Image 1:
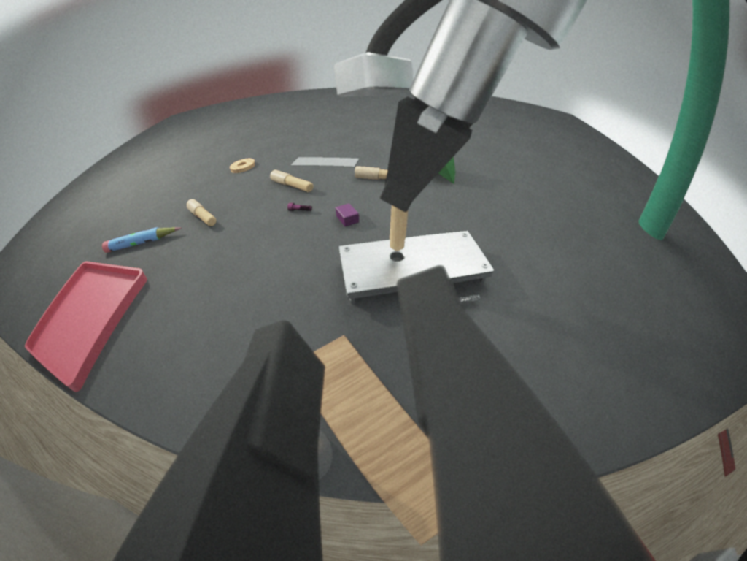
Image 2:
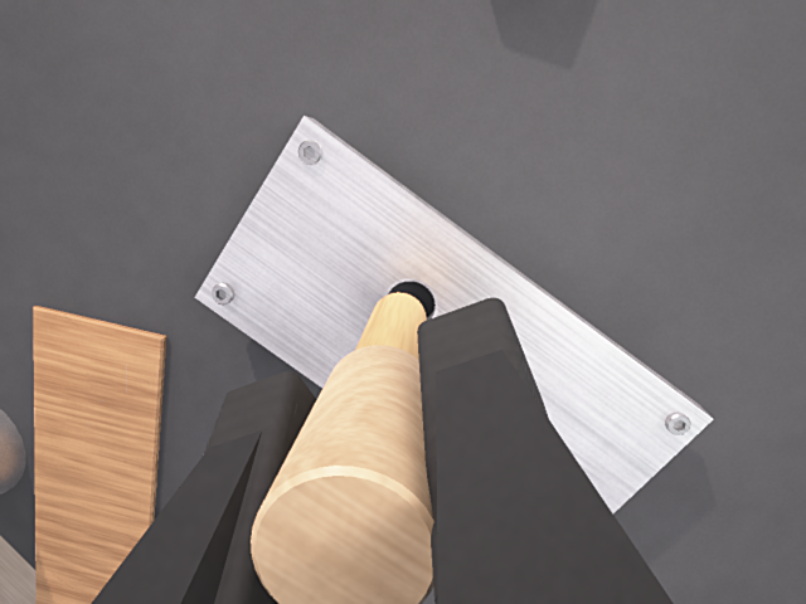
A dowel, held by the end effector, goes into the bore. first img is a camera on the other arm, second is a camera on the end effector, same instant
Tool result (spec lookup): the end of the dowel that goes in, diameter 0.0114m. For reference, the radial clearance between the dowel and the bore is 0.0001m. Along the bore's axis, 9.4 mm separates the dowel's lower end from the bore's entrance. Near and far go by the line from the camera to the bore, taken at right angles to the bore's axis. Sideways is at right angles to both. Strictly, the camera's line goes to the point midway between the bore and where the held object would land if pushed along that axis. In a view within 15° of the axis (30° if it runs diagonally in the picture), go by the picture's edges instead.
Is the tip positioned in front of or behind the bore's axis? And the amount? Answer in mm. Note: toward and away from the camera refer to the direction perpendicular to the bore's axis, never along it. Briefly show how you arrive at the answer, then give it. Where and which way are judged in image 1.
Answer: Image 1: tip at [396, 247], bore at [397, 255]
Image 2: tip at [399, 318], bore at [409, 306]
Let g be the gap along the axis, d the offset away from image 1's camera, and s the offset to the right in image 1
s ≈ -0.7 mm
In image 1 it looks 6.4 mm out along the axis: 0.75 g + 0.66 d = 6.4
In image 2 it looks 3.2 mm out along the axis: 0.29 g - 0.83 d + 0.48 s = 3.2
Solving: g = 9.4 mm, d = -1.0 mm
Answer: in front, 1.0 mm

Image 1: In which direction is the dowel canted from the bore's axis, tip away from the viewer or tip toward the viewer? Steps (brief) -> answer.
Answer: If it were straight, the dowel would be seen about 51° from end-on
It's seen about 55° from end-on
Its rear end leans 55 - 51 = 4° away from the viewer, so its tip points toward the viewer
Answer: toward

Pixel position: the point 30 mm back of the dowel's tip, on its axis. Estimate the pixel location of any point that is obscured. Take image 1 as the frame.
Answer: [399, 211]

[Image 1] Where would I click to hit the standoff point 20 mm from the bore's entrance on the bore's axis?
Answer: [398, 235]

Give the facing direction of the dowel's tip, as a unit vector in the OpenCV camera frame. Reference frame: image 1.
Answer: [0.00, 0.76, 0.65]

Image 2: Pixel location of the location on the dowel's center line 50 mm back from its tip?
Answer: [374, 424]

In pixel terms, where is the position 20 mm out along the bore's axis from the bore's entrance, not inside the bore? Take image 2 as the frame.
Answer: [398, 333]

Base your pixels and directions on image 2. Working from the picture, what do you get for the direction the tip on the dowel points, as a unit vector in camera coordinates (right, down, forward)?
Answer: [0.05, -0.22, 0.97]

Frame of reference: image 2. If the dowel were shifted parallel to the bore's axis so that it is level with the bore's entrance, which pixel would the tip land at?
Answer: [404, 306]

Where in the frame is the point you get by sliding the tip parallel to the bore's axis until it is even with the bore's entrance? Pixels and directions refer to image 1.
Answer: [396, 256]

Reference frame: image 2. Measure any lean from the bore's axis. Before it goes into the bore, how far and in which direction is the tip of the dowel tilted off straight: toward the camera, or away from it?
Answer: 4° away from the camera

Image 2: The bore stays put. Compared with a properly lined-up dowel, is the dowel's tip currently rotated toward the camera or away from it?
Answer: The tip is rotated 4° away from the camera.
